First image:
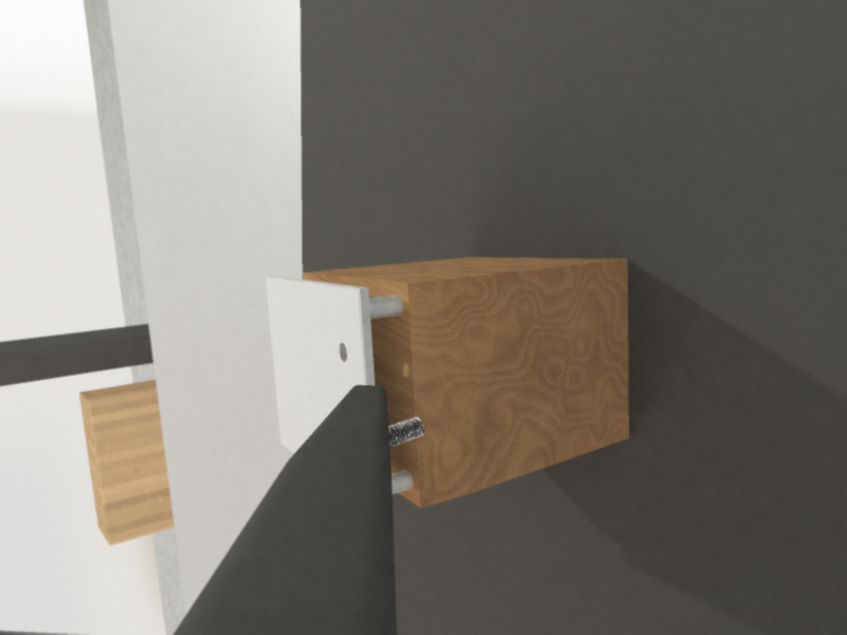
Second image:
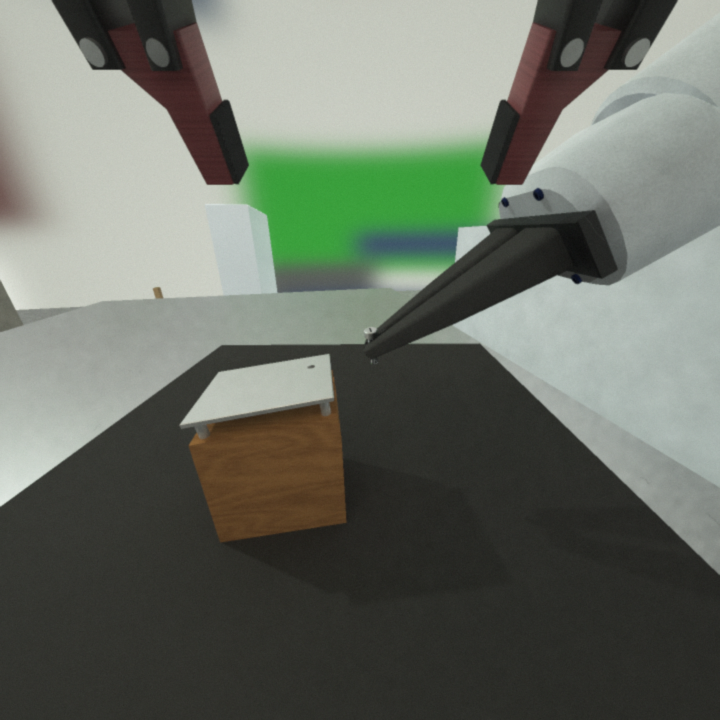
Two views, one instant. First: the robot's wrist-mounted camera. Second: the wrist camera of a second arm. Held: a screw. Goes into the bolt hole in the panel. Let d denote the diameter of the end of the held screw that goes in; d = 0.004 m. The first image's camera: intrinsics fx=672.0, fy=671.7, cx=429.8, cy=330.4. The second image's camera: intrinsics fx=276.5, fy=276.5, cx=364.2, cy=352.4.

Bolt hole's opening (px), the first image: [343, 352]
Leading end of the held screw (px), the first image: [419, 425]
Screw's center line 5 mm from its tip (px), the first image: [397, 433]
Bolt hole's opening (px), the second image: [311, 366]
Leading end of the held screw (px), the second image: [374, 362]
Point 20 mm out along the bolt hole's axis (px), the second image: [304, 336]
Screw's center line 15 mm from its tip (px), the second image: [371, 340]
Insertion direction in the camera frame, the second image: [0.11, 0.91, 0.40]
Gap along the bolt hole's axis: 0.4 mm
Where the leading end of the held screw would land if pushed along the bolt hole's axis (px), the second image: [374, 362]
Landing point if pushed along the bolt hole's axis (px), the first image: [421, 425]
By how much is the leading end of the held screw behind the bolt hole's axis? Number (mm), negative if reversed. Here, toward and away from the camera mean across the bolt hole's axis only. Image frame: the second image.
-9.0
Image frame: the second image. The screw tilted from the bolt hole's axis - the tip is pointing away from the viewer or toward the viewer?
Away
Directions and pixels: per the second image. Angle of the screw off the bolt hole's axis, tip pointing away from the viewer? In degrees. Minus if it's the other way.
8
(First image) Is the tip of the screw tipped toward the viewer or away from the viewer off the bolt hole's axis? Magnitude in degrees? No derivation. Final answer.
4° toward
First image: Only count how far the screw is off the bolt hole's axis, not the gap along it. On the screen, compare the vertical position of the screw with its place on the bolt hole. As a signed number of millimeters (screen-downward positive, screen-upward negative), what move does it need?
-18.8 mm
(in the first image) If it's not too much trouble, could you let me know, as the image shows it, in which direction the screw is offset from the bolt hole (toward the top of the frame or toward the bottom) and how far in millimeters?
Toward the bottom of the frame, 18.8 mm
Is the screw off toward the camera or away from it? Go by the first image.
toward
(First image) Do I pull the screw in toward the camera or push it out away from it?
Push it out away from the camera, 34.6 mm.
